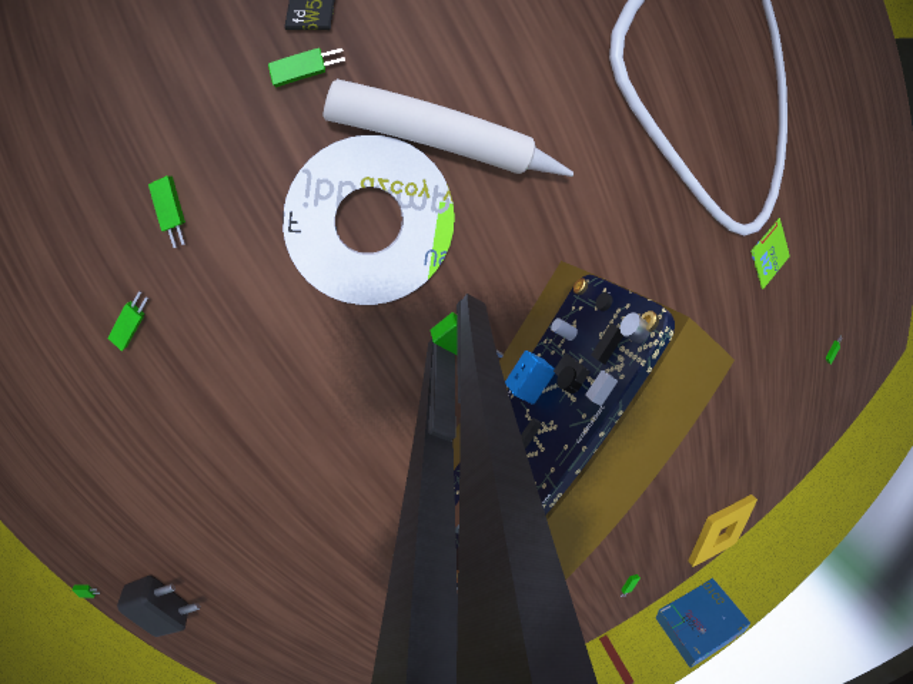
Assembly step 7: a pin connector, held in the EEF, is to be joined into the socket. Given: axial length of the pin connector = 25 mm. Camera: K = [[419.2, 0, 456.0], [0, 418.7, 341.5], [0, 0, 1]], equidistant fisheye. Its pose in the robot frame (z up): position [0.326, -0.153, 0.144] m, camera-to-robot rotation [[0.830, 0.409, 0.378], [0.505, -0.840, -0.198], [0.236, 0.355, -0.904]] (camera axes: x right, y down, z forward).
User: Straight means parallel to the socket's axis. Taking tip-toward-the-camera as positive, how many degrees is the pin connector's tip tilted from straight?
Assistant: -21 degrees

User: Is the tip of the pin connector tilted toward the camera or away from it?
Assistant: away

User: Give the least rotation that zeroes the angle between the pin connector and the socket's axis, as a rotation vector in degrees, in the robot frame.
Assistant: [0, -20, 7]

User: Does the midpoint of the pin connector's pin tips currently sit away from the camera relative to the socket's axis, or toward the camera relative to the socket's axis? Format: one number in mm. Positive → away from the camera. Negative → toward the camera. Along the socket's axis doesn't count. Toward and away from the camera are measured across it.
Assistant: -0.7

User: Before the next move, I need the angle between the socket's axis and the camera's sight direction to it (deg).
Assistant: 58°

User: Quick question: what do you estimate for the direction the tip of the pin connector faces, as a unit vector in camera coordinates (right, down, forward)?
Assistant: [0.63, 0.36, 0.69]

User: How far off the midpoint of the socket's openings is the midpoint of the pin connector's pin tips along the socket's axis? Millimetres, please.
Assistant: 9.6 mm

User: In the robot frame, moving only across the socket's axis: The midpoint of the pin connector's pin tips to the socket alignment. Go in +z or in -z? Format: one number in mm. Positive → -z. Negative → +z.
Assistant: 0.6

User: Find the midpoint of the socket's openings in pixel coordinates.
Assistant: [519, 372]

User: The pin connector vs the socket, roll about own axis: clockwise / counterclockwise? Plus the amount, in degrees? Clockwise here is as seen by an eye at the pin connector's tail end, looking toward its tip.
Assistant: Unclear from this view: probably between 52° clockwise and 9° clockwise. I'd look again from closer, or from another side.

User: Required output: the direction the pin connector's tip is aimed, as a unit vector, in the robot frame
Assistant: [0.93, -0.12, -0.34]

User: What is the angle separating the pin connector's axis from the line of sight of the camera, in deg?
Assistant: 41°

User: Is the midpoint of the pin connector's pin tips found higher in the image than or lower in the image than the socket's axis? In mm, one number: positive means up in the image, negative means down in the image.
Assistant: 0.5

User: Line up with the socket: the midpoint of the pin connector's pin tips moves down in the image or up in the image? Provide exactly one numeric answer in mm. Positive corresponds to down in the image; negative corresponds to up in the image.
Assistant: 0.5

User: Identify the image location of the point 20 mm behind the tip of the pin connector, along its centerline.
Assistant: [453, 333]

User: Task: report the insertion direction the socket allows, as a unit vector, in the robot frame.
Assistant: [1.00, 0.00, 0.00]

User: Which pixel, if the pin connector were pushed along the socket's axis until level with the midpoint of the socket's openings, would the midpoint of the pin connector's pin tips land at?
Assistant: [521, 371]

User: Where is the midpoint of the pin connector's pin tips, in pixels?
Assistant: [497, 359]

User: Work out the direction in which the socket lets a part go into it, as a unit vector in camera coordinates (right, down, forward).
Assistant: [0.83, 0.41, 0.38]

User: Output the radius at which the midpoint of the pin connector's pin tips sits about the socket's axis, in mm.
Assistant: 0.9 mm
